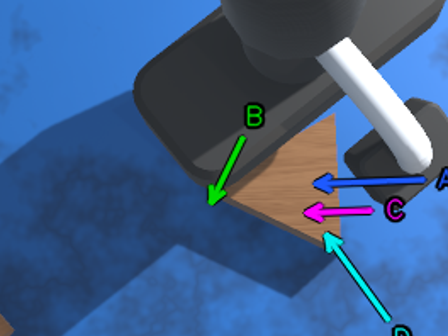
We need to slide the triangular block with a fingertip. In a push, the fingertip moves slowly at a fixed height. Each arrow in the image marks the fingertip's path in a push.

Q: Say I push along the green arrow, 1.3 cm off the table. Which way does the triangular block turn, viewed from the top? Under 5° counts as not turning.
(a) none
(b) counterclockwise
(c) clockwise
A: b
